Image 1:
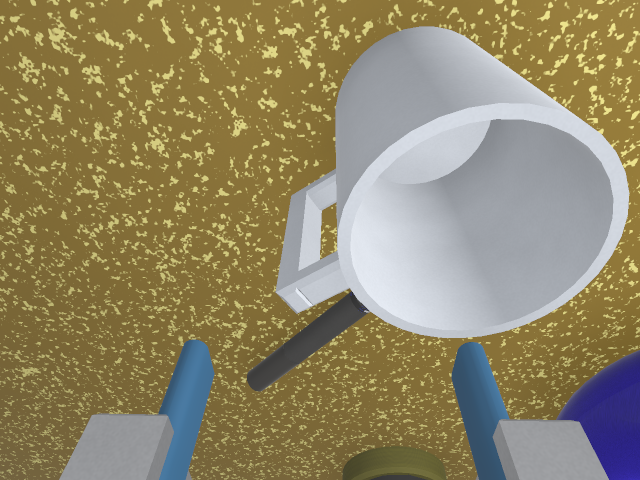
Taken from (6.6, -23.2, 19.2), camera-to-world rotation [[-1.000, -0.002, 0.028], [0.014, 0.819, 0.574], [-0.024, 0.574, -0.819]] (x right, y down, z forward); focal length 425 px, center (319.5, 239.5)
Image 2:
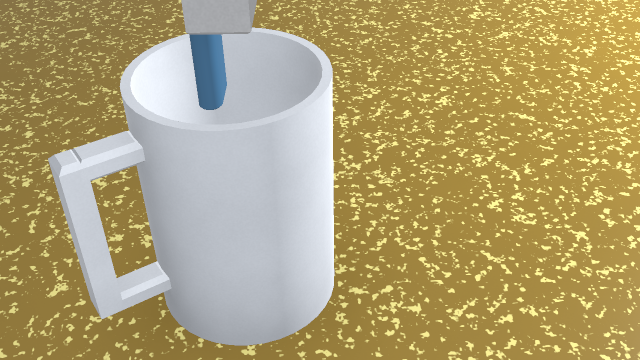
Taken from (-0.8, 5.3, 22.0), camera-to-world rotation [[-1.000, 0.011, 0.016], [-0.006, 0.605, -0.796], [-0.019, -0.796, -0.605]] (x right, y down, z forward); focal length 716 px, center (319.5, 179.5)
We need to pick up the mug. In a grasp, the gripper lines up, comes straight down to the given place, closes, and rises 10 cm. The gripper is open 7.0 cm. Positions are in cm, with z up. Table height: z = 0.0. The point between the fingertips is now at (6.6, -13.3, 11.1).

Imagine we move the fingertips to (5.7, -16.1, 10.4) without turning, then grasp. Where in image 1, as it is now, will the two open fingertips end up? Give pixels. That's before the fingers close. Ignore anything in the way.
(233, 267) and (498, 268)

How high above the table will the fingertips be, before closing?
10.4 cm

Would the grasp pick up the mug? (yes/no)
no
